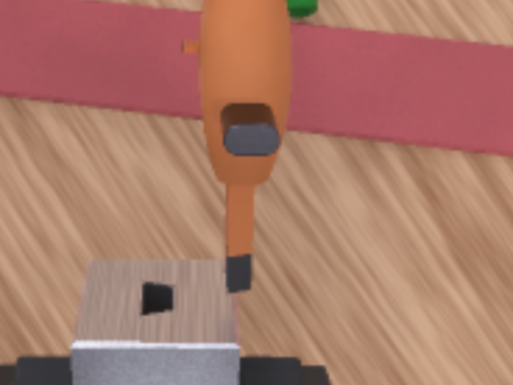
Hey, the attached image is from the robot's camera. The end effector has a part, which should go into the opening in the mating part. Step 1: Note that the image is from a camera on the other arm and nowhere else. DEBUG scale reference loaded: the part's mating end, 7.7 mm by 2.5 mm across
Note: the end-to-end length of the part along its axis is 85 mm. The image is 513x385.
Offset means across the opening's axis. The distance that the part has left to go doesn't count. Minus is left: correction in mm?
-8.3 mm
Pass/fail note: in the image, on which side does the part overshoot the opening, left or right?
Right
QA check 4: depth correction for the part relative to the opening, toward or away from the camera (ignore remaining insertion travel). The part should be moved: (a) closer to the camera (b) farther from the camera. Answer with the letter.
b
